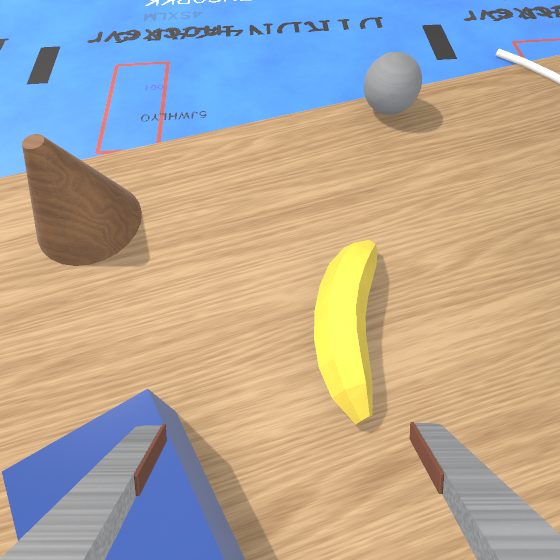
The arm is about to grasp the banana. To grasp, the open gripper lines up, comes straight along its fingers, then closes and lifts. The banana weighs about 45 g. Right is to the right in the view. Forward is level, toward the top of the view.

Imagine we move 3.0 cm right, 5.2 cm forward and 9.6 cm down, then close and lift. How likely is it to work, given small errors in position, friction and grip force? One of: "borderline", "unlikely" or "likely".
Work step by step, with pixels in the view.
Open fingertips: (278, 360) and (402, 359)
Their height above the table: 0.7 cm
Way in: clear.
The fingers overlap it by 2.1 cm from their tips.
Width at the pads: 2.7 cm
Once gripped, the pads press on it head-on.
Weight: about 45 g
Center of mass: (346, 315)
The pads can hold that.
Answer: likely

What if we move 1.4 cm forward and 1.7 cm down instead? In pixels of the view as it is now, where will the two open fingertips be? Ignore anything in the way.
(187, 396) and (391, 394)

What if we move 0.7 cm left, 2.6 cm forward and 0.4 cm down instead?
(158, 350) and (371, 347)

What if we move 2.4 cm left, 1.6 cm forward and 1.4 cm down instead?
(112, 388) and (318, 386)

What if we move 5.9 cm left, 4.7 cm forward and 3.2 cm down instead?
(63, 324) and (228, 322)

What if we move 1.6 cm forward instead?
(174, 376) and (401, 374)
